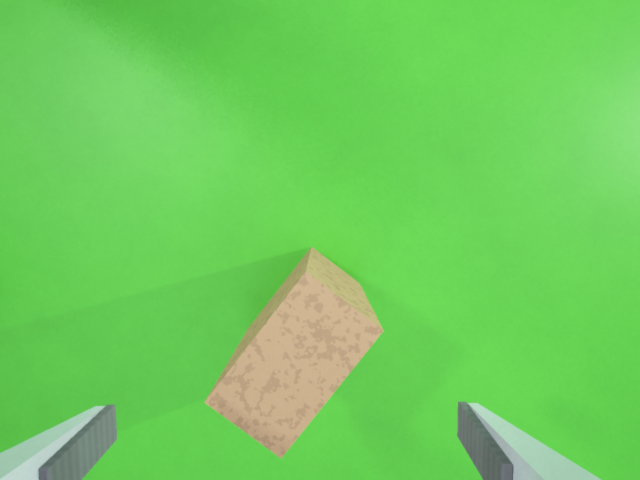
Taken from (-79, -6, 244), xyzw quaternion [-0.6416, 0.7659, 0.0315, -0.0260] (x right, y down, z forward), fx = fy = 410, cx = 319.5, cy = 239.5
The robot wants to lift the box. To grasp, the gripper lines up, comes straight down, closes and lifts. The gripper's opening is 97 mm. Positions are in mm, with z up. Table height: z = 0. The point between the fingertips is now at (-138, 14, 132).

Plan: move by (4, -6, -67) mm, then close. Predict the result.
It's held firmly, and lifts cleanly.

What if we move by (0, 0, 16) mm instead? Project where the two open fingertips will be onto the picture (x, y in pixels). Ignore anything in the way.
(84, 455) and (478, 452)

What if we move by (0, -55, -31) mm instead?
(309, 350) and (580, 348)

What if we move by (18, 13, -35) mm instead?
(120, 330) and (383, 328)
